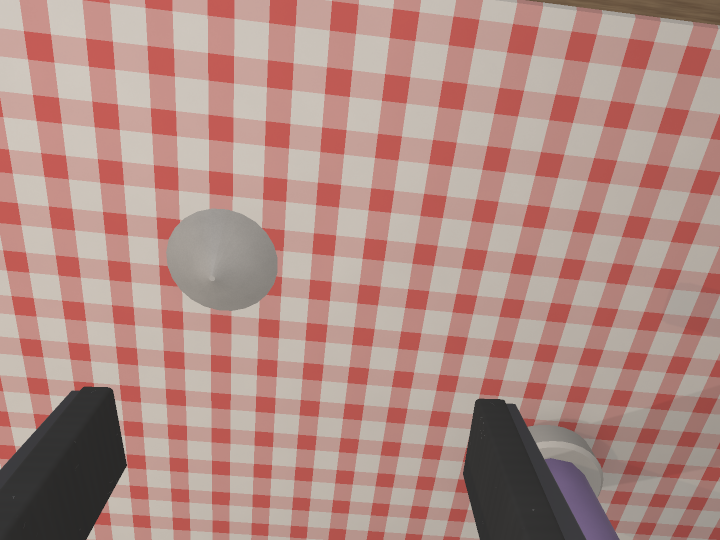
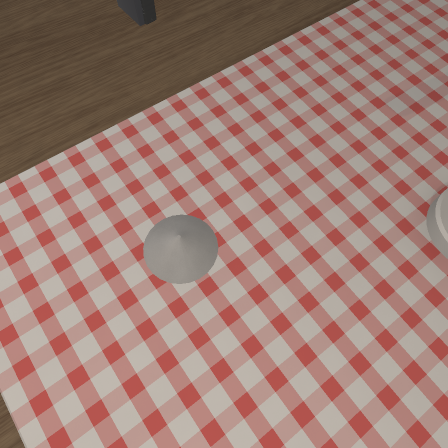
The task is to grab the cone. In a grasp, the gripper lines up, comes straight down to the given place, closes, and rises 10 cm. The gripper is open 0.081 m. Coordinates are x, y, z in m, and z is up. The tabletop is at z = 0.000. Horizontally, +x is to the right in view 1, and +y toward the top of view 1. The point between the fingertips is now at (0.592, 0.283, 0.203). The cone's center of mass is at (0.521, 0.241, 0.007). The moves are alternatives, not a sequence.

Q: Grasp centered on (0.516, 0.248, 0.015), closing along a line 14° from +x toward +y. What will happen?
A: It slips out of the fingers as they lift.

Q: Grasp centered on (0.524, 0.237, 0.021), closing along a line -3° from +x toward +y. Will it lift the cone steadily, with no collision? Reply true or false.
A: false

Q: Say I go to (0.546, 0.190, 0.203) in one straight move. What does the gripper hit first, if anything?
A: Nothing

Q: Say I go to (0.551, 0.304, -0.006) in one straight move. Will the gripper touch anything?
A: Yes

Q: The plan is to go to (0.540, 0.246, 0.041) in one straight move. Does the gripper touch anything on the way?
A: No
